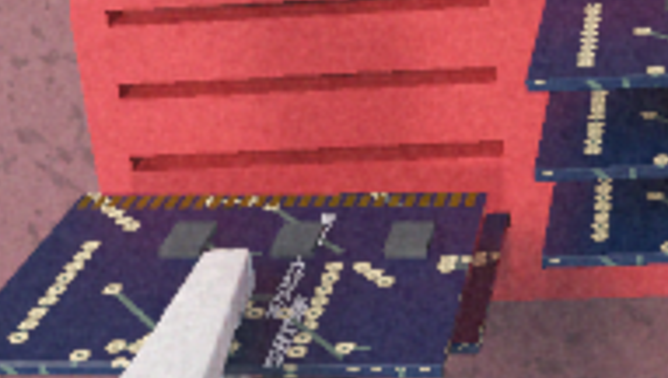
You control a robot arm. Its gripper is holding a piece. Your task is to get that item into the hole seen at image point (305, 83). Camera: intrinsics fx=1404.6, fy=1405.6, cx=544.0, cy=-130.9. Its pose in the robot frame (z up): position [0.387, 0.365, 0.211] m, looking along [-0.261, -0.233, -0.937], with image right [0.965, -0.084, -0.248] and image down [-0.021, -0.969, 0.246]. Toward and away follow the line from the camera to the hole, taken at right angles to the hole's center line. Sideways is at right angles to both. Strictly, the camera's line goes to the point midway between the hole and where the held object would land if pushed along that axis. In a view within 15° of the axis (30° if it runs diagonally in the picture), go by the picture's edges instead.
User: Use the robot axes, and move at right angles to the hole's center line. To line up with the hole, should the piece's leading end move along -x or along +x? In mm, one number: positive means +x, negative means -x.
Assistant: -0.8
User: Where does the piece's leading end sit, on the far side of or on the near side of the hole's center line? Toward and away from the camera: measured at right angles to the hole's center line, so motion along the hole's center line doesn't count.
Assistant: far side
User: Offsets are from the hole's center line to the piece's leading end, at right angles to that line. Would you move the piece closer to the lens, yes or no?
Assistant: Yes
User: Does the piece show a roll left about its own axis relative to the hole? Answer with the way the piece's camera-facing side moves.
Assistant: no
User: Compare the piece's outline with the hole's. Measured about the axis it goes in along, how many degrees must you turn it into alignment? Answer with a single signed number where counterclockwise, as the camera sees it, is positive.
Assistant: +2.0 degrees
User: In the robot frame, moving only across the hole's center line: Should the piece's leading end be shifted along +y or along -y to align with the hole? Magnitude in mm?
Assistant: +y, 8.5 mm
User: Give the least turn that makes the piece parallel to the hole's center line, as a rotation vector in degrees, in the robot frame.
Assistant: [0, 0, 0]
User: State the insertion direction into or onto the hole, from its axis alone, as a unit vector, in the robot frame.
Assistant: [-0.17, 0.00, -0.99]
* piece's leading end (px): (283, 198)
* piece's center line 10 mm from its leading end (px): (262, 235)
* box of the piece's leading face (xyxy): [87, 191, 482, 205]
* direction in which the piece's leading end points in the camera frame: [0.08, -0.24, 0.97]
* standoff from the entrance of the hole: 19.4 mm
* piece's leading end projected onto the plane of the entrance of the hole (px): (317, 137)
